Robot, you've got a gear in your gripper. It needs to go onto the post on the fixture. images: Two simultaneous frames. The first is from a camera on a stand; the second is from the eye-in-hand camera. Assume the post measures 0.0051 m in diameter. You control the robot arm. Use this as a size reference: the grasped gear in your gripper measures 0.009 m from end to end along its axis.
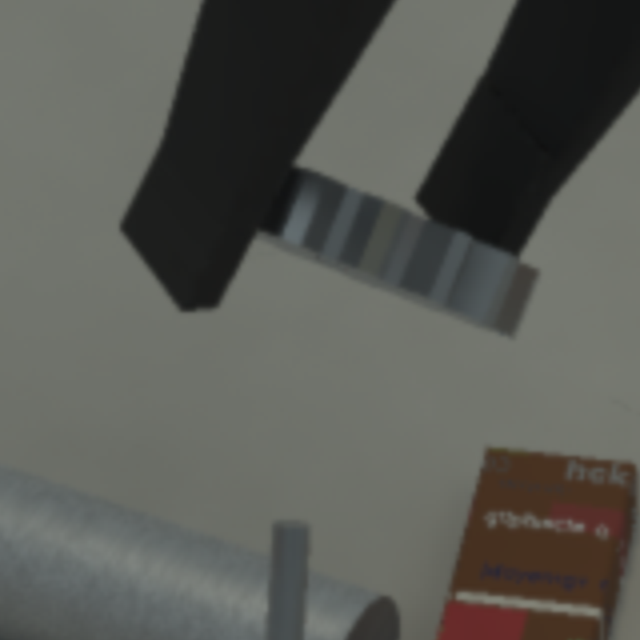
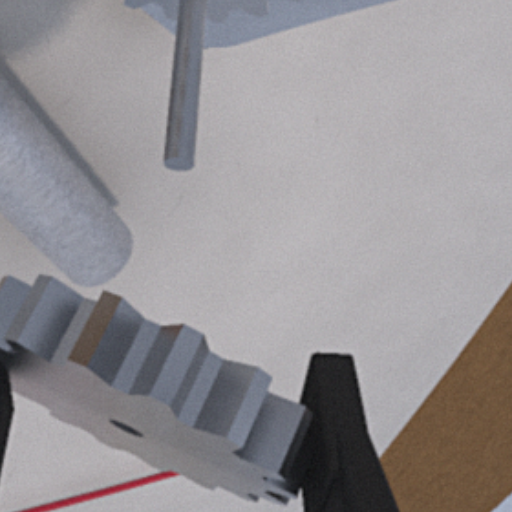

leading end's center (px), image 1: (328, 263)
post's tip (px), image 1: (291, 523)
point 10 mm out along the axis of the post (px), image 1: (295, 449)
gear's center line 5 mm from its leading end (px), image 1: (343, 228)
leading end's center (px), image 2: (153, 372)
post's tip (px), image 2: (178, 164)
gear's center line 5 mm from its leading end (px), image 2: (139, 401)
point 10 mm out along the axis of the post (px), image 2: (173, 220)
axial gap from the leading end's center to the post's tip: 35 mm
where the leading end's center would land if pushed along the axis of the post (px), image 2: (173, 155)
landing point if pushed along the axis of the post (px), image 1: (313, 527)
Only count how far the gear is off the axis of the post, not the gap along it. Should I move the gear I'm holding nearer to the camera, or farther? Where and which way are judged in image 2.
I should move it farther.
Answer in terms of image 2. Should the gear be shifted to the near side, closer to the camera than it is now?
No
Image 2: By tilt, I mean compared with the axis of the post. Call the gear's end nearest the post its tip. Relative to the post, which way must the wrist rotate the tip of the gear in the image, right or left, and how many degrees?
Left, 20 degrees
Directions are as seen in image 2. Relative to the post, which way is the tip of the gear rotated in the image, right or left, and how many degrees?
Right, 20 degrees
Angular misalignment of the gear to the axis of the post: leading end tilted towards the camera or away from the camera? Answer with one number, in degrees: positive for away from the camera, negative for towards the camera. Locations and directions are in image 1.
-9
